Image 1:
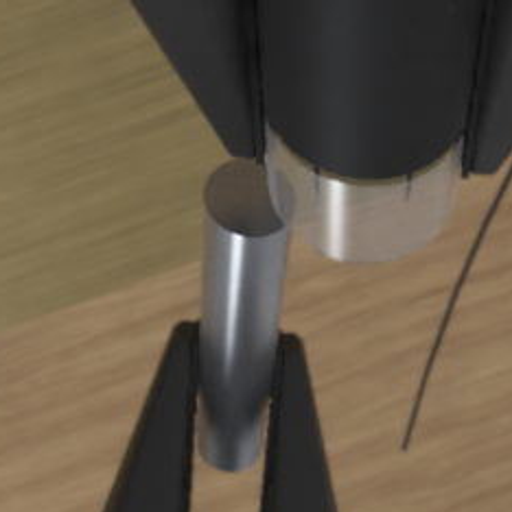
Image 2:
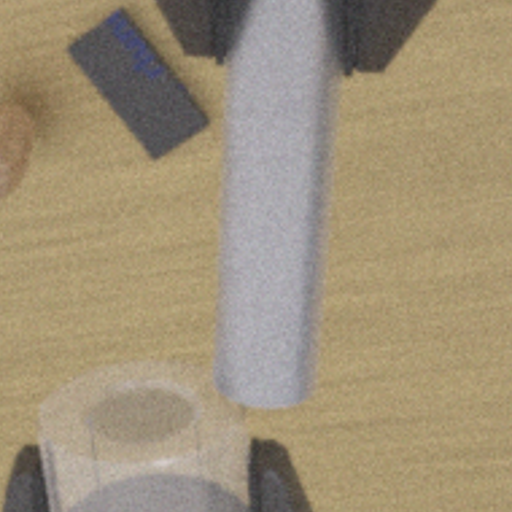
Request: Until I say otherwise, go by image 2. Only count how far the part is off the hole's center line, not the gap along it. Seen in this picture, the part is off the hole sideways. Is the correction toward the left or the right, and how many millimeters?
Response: Toward the left, 12.5 mm
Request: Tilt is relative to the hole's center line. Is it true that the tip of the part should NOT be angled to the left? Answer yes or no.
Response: yes
